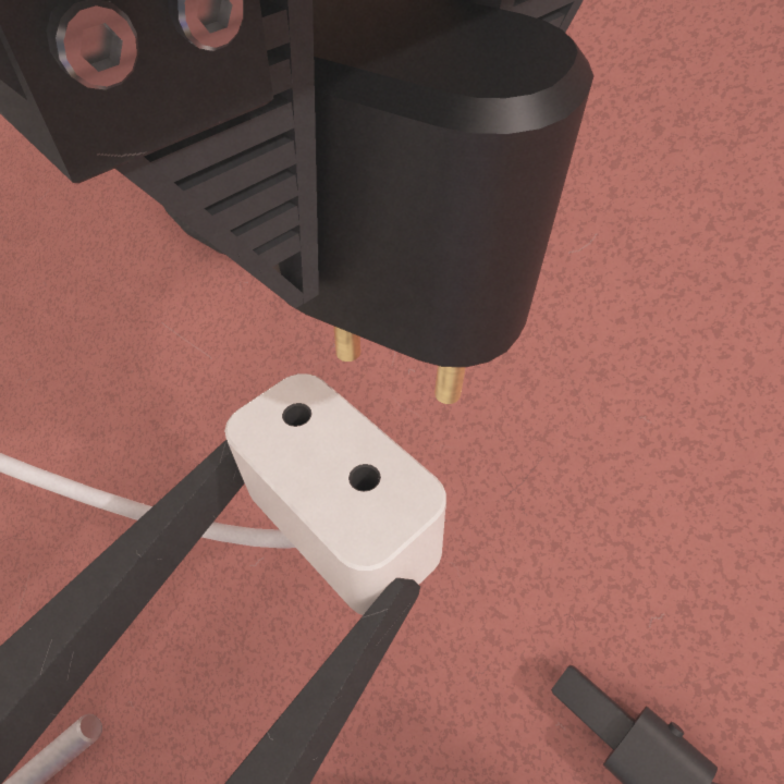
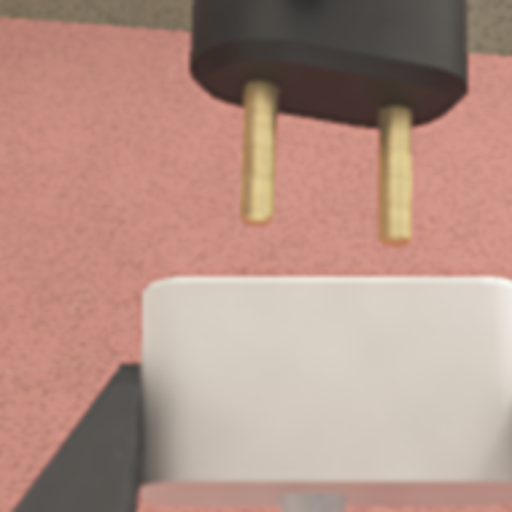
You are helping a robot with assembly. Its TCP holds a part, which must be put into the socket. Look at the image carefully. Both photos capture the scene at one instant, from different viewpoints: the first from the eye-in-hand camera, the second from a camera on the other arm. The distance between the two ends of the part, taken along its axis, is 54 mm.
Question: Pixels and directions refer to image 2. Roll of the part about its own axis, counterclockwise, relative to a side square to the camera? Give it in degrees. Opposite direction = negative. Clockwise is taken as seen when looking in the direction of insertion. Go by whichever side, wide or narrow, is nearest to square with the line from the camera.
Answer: 23
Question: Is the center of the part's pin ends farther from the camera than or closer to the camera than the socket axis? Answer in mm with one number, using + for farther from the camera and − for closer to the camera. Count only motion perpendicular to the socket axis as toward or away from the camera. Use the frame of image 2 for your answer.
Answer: 13.6
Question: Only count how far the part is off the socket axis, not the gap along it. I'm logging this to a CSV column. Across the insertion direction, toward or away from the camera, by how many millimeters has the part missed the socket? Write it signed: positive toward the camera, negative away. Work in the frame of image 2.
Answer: -13.6
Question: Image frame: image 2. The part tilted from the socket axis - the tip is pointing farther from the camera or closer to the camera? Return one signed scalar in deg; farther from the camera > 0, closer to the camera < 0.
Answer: -1
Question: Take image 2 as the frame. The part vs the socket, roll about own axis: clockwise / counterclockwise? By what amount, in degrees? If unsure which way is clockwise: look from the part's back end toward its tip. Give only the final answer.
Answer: 19 deg counterclockwise
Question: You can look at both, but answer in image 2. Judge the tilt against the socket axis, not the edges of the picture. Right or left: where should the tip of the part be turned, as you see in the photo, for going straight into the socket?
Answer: right
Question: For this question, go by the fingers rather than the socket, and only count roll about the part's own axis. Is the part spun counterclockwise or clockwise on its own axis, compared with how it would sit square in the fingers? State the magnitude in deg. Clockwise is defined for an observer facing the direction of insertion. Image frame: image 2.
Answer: 19 deg counterclockwise
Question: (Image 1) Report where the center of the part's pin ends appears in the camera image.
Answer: (396,374)
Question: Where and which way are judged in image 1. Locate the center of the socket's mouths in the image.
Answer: (329,444)
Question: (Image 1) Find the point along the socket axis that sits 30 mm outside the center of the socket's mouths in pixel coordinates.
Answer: (306,324)
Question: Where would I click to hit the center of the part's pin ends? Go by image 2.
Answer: (326,233)
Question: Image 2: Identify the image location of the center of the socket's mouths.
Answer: (305,302)
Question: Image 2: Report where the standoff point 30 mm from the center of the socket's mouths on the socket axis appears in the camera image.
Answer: (297,60)
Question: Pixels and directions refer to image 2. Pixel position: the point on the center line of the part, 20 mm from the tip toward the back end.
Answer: (329,84)
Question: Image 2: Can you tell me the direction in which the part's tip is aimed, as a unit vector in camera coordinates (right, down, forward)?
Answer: [-0.05, 0.89, -0.46]
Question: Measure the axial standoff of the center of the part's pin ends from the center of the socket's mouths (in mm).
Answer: 11.8
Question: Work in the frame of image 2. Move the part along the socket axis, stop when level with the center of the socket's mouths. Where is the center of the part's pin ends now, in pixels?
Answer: (330,327)
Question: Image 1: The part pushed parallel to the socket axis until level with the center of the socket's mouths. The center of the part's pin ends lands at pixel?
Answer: (398,415)
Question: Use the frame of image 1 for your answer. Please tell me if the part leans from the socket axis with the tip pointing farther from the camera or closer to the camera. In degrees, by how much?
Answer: 2 deg farther
